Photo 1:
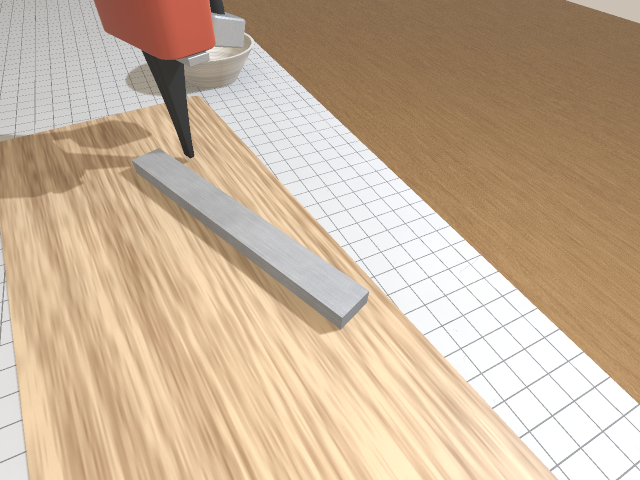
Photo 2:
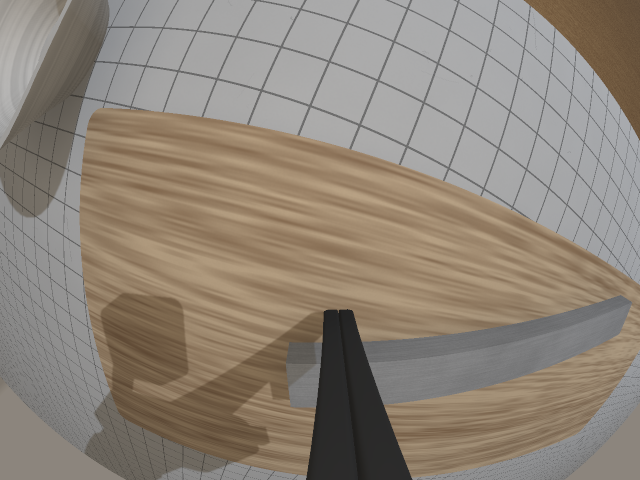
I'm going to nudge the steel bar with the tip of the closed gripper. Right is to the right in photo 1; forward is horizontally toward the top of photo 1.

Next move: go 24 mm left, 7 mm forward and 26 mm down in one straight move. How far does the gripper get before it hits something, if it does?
About 9 mm
